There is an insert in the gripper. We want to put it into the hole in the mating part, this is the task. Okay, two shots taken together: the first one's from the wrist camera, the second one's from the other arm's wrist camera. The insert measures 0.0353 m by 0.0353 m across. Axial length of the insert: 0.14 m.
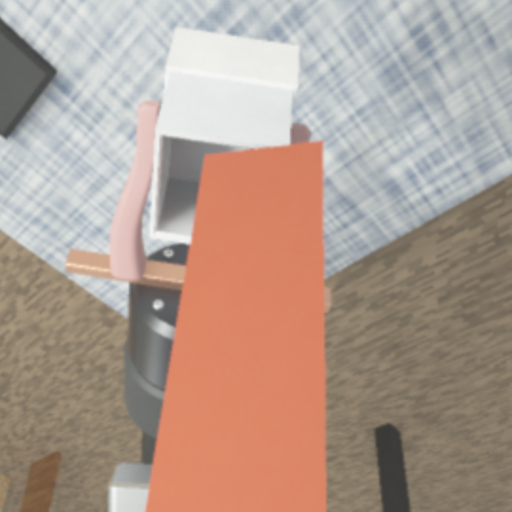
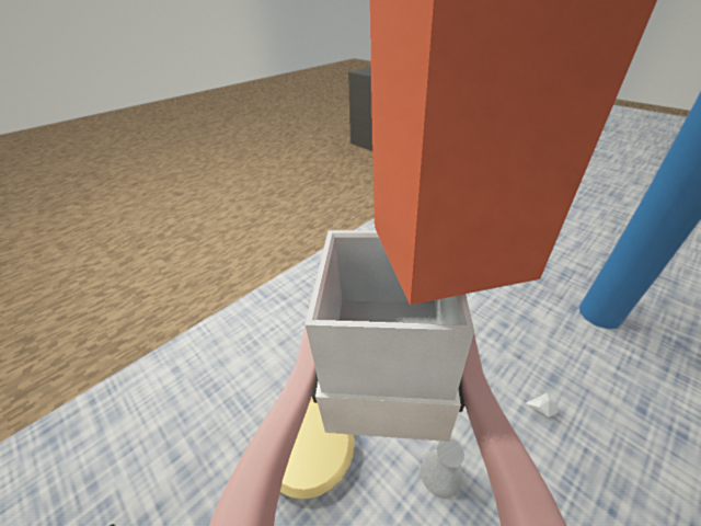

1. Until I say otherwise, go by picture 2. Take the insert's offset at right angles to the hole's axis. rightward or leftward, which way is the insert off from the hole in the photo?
rightward
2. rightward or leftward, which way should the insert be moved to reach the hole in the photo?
leftward
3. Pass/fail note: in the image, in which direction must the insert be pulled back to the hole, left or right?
Left
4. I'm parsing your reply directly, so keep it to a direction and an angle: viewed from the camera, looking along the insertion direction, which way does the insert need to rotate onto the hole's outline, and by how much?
clockwise 17°
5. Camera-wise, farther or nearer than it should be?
Farther
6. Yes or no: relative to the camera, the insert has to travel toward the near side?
Yes
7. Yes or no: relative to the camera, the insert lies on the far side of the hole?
Yes
